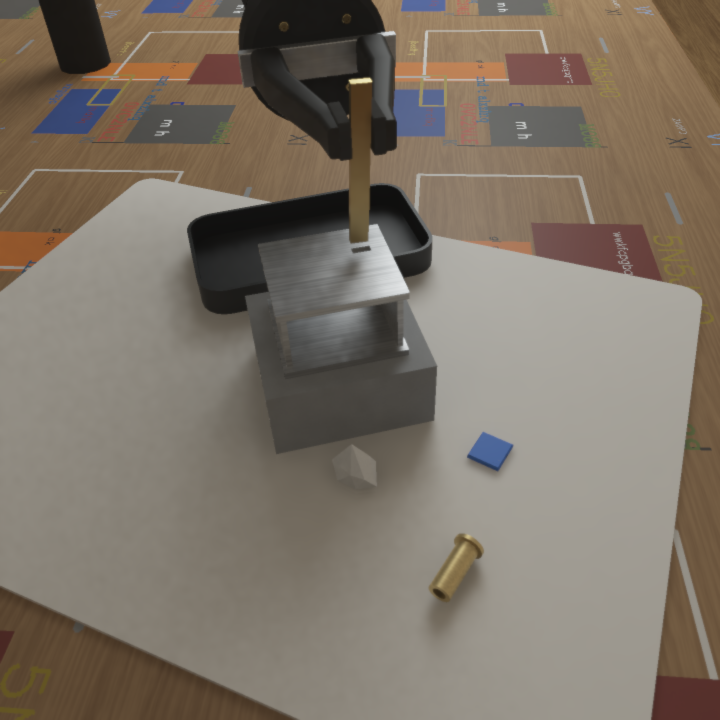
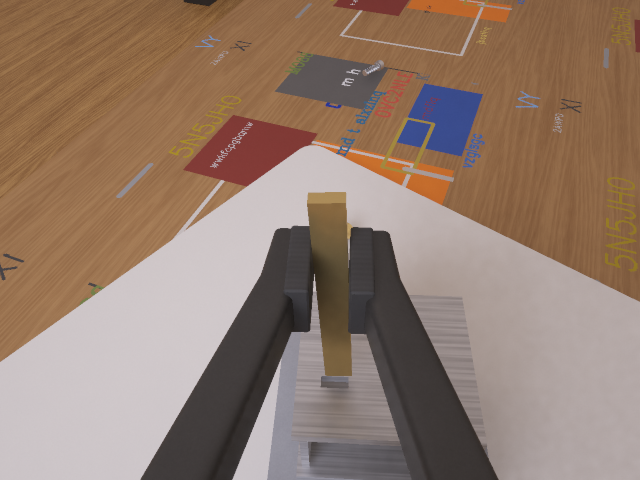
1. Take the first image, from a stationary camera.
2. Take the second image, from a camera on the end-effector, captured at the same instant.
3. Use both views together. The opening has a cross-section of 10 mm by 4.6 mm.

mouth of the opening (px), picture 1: [361, 249]
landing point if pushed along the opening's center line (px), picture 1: [359, 251]
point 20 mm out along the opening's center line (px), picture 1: [359, 216]
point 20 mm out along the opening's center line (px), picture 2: [335, 352]

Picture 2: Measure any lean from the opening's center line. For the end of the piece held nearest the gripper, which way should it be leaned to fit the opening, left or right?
right

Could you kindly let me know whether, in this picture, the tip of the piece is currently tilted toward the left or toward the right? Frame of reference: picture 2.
The tip is tilted toward the right.
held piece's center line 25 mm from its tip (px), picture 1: [359, 197]
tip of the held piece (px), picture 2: [338, 370]

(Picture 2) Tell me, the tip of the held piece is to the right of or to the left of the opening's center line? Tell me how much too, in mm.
1.3 mm right
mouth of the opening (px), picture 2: [334, 382]
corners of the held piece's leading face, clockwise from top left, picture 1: [348, 239], [366, 237], [368, 241], [350, 243]
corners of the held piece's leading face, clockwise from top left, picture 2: [325, 365], [351, 365], [351, 376], [325, 375]
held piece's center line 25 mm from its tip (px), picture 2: [335, 330]
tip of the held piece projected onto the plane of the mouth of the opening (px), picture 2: [338, 379]
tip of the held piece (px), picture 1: [358, 240]

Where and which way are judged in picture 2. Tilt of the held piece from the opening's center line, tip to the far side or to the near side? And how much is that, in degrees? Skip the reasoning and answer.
0°

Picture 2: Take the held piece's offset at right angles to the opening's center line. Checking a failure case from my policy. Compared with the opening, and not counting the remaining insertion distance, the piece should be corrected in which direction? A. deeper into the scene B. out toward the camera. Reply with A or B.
B

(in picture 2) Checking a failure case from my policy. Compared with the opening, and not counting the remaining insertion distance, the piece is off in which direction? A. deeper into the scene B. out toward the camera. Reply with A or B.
A

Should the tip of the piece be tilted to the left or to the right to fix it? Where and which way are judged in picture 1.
The tip should be tilted to the right.
